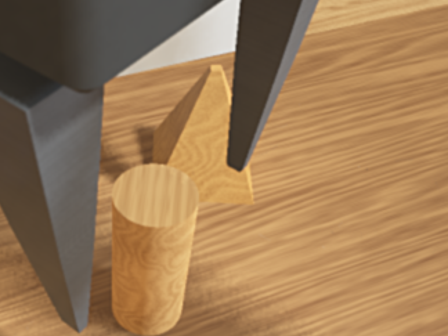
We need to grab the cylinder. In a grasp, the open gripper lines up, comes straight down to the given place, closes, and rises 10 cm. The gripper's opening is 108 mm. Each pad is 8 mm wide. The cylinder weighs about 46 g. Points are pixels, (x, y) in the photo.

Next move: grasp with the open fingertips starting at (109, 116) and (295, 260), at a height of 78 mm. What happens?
A finger catches its edge, and pushes it aside.
